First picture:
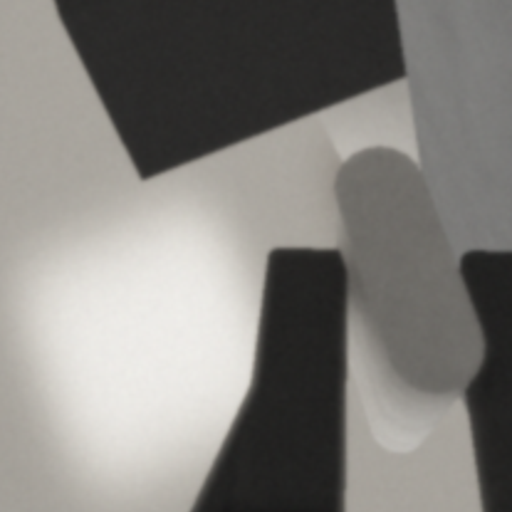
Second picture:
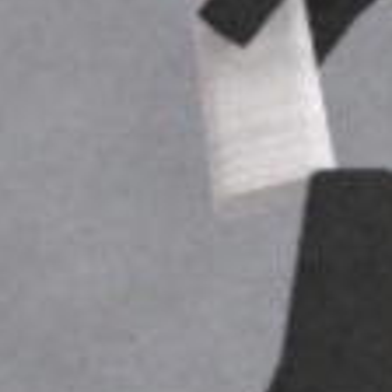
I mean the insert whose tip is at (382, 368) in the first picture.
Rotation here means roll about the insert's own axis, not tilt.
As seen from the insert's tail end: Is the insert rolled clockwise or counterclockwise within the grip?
counterclockwise

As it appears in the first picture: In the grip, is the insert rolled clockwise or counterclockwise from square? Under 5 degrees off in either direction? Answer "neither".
counterclockwise

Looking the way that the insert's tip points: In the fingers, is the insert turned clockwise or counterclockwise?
counterclockwise
